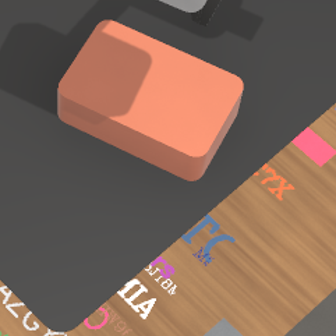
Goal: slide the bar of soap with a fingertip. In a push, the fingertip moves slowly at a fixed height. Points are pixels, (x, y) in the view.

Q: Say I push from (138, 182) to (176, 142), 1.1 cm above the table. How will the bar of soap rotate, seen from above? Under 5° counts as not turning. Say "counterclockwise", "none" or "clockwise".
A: counterclockwise
